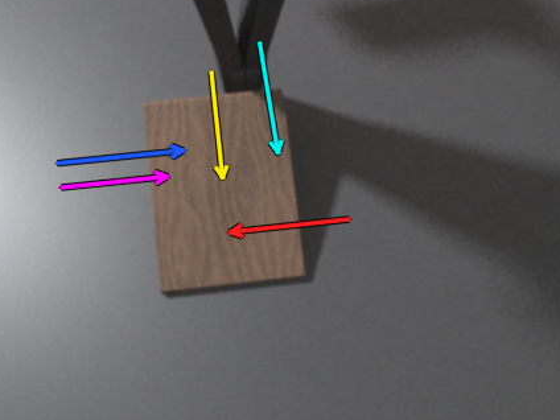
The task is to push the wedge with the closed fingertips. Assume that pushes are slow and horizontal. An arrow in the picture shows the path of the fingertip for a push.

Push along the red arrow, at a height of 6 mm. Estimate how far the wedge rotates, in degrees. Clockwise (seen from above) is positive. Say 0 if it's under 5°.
36
